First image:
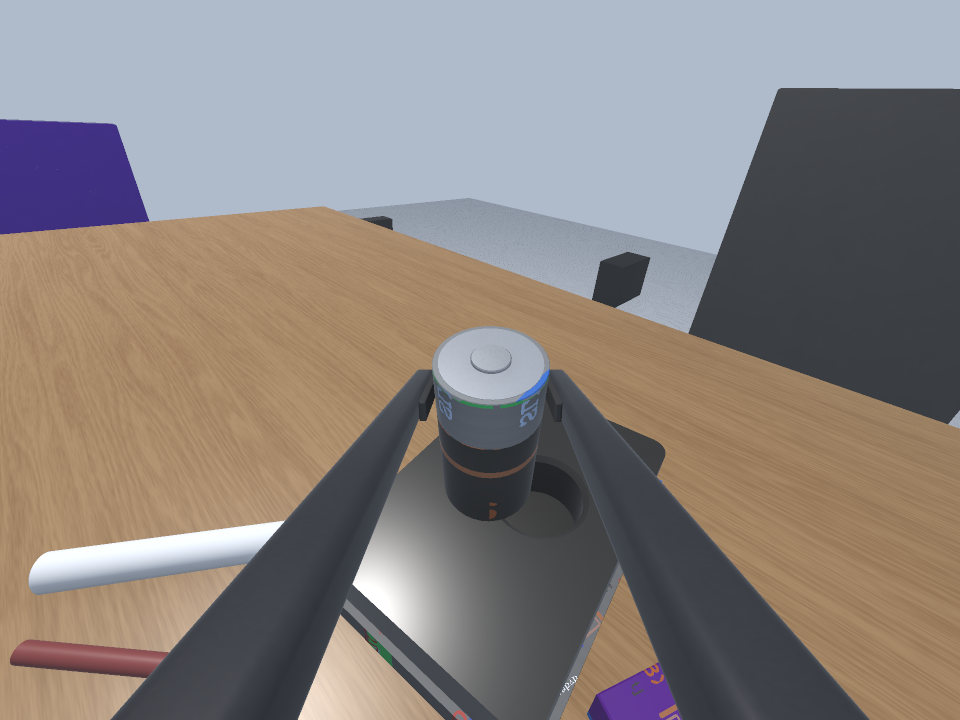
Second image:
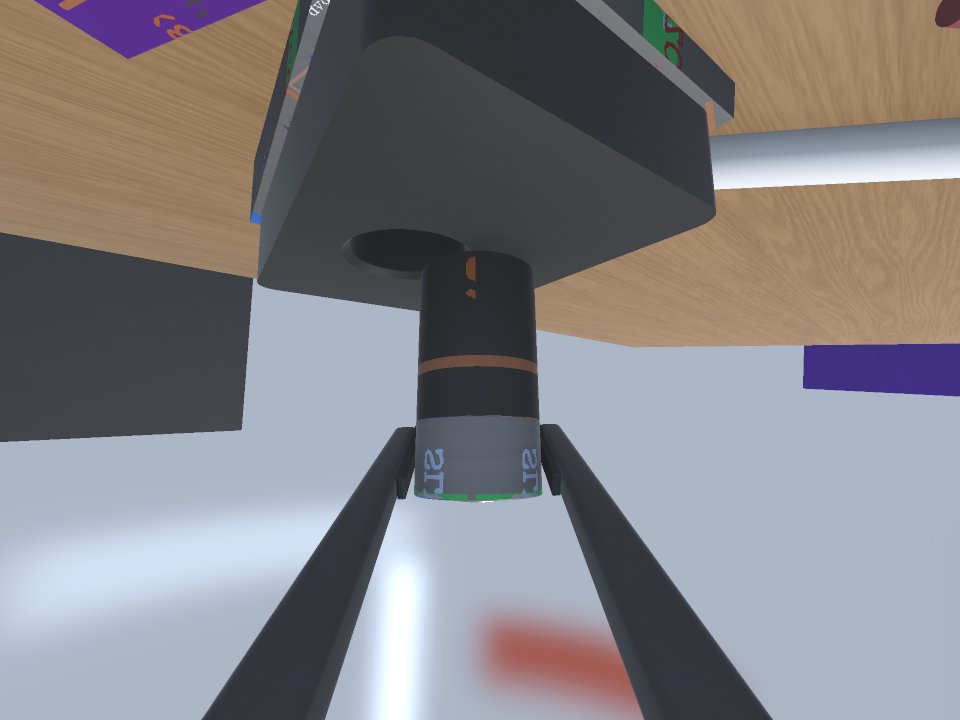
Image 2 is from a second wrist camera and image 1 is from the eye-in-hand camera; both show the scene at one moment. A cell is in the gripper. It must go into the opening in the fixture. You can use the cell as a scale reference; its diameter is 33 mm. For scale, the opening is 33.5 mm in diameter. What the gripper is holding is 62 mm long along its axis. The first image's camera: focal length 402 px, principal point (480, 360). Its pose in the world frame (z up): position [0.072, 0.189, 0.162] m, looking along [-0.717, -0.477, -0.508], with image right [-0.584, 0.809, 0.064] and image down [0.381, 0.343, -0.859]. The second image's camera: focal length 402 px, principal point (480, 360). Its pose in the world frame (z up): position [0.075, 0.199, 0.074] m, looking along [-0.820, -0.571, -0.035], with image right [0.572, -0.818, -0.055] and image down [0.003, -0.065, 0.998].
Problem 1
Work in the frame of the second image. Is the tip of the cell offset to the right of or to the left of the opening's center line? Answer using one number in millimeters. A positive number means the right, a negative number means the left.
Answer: 19.9
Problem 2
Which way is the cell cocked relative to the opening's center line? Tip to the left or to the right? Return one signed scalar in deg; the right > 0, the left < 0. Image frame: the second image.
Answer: 1
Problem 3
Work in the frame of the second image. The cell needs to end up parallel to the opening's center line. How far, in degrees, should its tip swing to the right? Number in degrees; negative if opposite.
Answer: -1
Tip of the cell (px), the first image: (487, 479)
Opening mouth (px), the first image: (539, 493)
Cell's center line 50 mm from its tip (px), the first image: (490, 388)
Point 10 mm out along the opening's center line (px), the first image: (541, 476)
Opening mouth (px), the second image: (409, 258)
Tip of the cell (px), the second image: (477, 276)
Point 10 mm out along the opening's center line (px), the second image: (408, 291)
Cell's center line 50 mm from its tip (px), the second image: (478, 451)
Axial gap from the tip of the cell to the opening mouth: 5.3 mm
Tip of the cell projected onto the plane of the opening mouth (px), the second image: (477, 259)
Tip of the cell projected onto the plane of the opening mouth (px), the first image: (487, 488)
